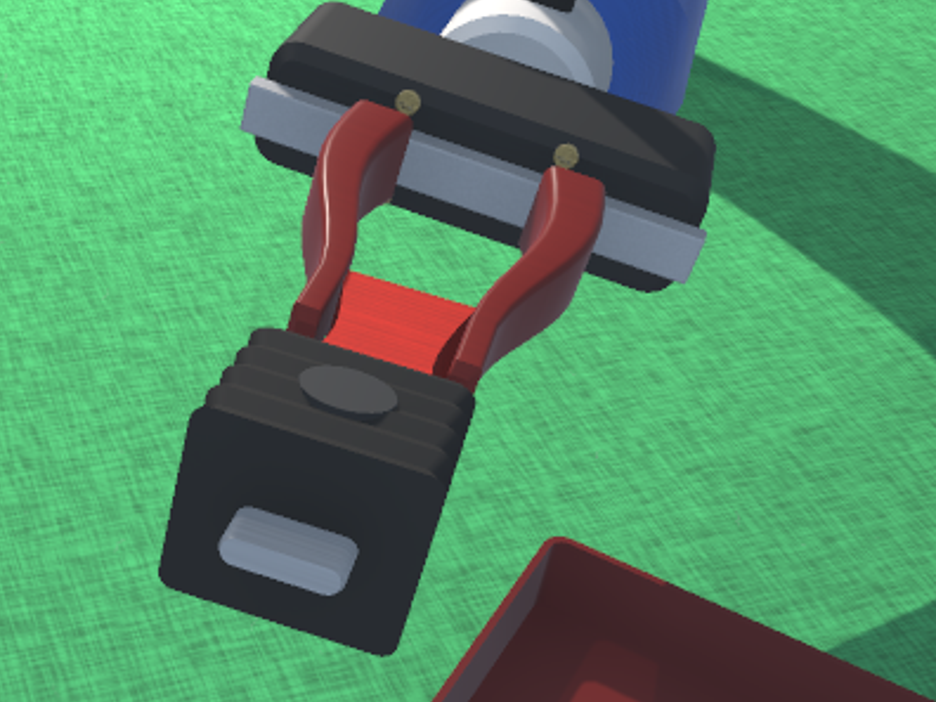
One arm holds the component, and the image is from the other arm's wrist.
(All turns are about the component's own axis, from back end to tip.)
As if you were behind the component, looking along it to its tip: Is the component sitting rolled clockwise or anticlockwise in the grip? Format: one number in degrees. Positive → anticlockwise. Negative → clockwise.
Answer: -3
